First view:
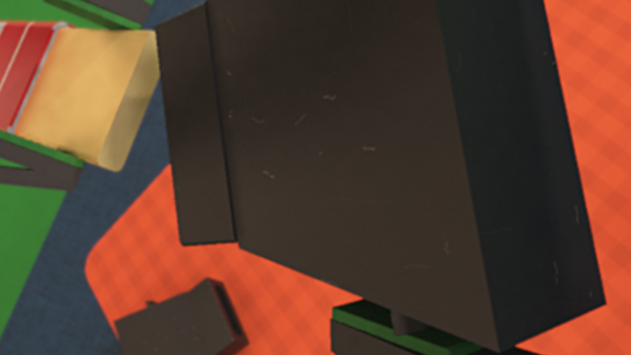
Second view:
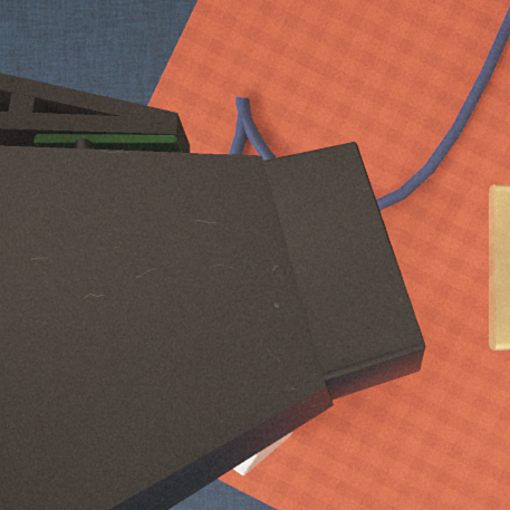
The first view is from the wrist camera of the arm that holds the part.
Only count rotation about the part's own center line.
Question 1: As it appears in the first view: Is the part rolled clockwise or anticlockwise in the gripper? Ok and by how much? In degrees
0°
